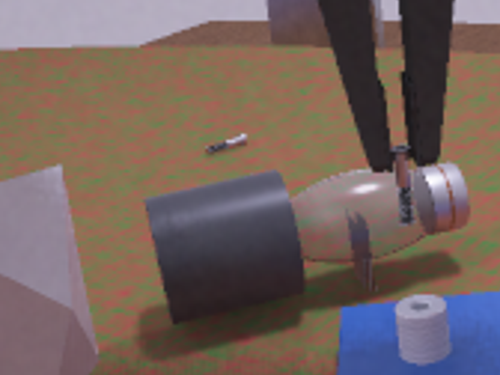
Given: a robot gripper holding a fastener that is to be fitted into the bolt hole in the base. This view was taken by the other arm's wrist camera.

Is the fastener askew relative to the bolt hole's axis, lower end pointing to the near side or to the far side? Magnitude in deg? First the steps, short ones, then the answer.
If it were straight, the fastener would be seen about 68° from end-on
It's seen about 66° from end-on
Its upper end leans 68 - 66 = 2° to the near side, so its lower end points to the far side
=> 2° to the far side

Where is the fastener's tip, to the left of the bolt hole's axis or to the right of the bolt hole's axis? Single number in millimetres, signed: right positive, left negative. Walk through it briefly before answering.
Lower end at (407, 223), bolt hole at (420, 305)
Gap along the axis ≈ 16.9 mm
Pushed straight in, it lands at (415, 296)
Its miss has a component of 3.7 px left
Scale that way ≈ 4.76 px/mm
Offset = 3.7 / 4.76 = 0.8 mm
=> -0.8
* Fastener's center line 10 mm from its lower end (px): (403, 178)
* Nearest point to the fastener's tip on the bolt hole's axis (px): (412, 230)
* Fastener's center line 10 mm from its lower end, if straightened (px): (402, 177)
